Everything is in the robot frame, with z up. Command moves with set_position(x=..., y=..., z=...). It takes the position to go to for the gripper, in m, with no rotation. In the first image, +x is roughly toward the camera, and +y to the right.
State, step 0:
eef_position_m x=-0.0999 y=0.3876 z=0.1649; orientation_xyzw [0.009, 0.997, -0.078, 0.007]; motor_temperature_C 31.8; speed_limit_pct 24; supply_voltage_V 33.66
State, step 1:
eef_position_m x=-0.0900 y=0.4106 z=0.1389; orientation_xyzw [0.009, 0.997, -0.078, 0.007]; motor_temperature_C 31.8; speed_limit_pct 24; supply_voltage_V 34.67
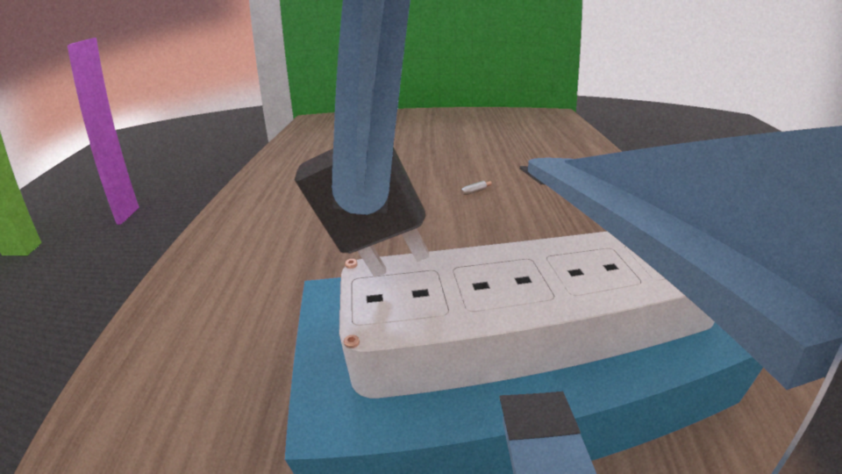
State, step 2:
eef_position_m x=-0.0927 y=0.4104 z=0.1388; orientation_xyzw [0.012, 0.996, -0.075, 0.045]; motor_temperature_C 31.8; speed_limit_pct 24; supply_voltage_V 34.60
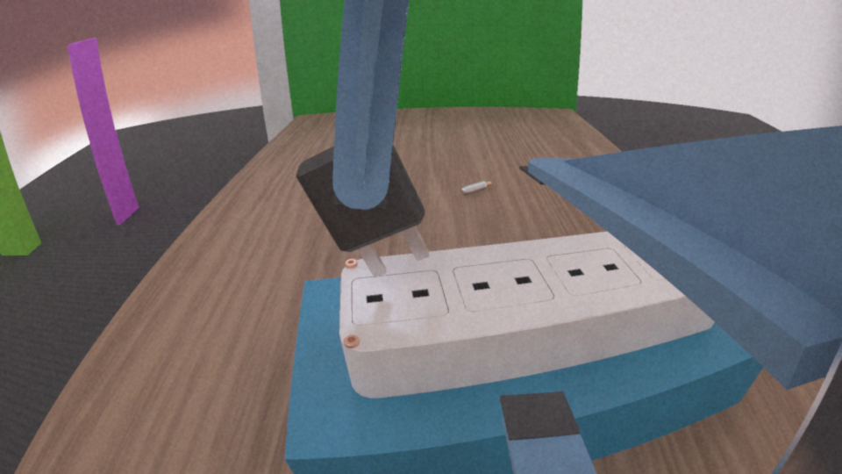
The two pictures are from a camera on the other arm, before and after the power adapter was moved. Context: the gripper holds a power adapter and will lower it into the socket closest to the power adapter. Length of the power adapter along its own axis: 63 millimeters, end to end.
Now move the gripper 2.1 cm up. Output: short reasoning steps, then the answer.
Now at x=-0.0927 y=0.4104 z=0.1388
Move by x=0.0000 y=0.0000 z=0.0210
x: -0.0927 + 0.0000 = -0.0927
y: 0.4104 + 0.0000 = 0.4104
z: 0.1388 + 0.0210 = 0.1598
Answer: set_position(x=-0.0927, y=0.4104, z=0.1598)
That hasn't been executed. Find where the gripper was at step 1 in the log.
x=-0.0900 y=0.4106 z=0.1389
